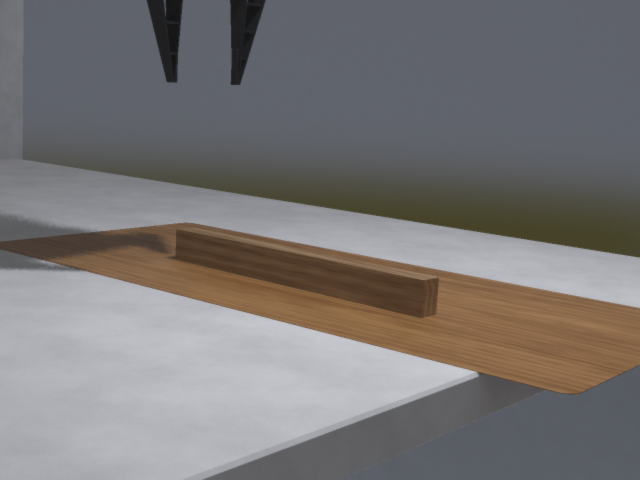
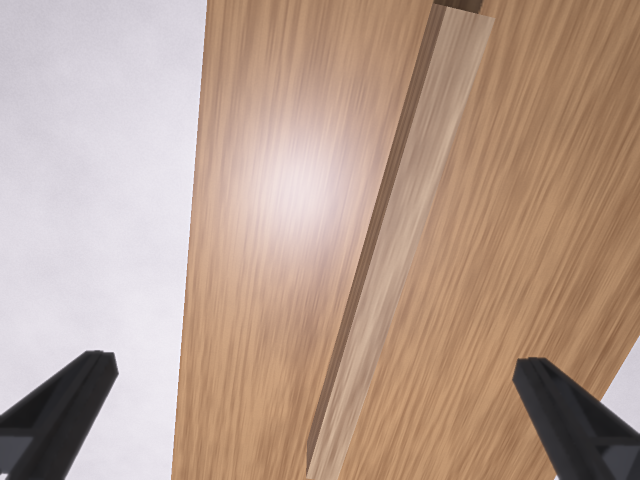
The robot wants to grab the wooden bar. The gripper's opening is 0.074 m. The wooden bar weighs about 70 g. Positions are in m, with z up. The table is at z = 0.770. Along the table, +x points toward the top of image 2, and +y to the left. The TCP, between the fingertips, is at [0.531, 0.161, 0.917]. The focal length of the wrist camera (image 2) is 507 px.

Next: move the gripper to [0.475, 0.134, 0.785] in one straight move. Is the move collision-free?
Yes
